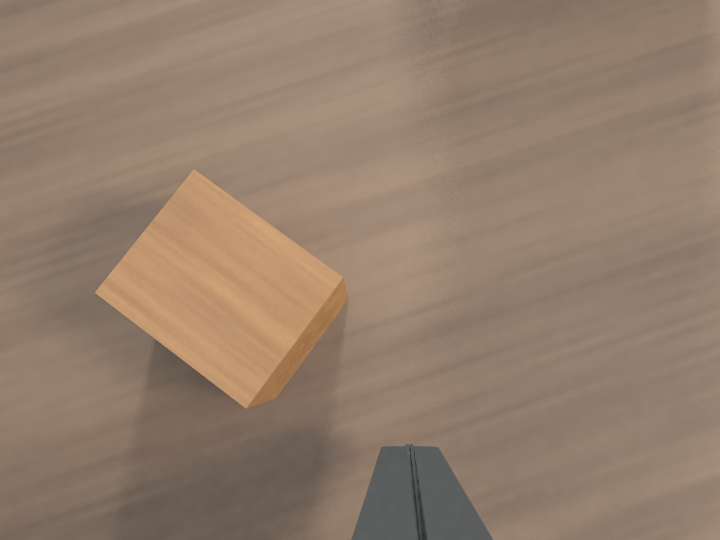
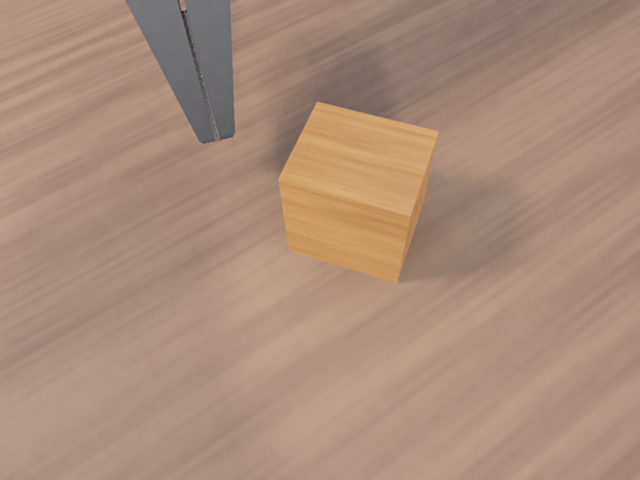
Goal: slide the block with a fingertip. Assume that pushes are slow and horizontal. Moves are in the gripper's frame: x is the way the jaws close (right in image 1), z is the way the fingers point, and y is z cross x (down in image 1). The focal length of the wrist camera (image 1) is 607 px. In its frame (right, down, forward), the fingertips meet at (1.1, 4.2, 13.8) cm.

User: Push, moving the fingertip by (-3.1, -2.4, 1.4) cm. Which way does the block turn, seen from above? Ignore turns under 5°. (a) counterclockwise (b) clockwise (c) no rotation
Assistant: c
